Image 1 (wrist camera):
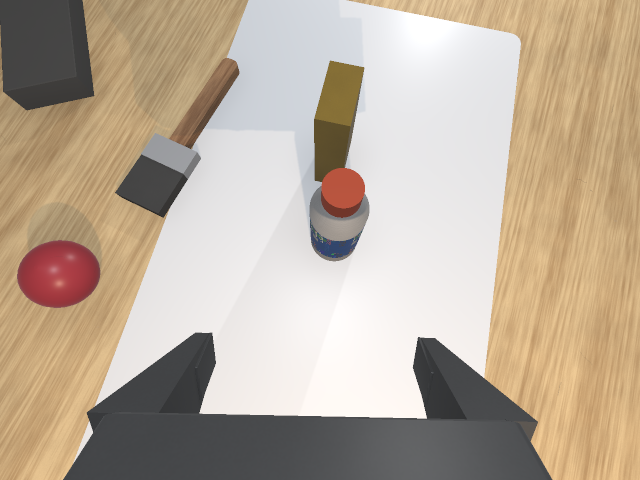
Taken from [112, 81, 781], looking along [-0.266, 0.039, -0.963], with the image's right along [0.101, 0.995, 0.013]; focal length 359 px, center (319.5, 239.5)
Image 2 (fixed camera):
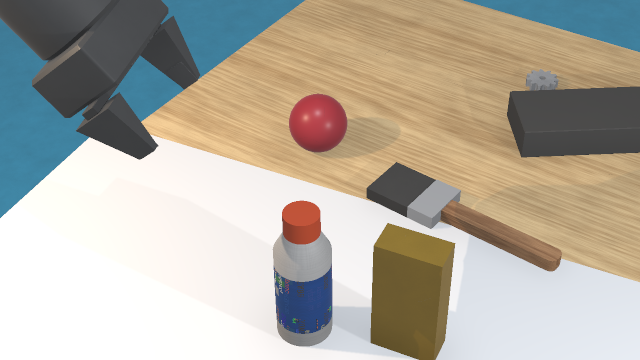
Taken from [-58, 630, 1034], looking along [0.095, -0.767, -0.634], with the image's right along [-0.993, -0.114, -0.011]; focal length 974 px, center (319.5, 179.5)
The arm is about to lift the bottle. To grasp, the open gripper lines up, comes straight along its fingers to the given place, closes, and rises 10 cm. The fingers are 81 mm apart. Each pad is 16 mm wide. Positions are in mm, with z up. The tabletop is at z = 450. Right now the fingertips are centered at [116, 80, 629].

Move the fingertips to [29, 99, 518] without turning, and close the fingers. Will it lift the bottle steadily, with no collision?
Yes.

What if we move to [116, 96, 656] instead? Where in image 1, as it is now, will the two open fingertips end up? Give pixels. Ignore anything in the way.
[240, 344] and [483, 350]

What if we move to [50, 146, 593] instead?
[348, 211] and [494, 215]

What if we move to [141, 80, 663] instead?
[185, 441] and [460, 447]
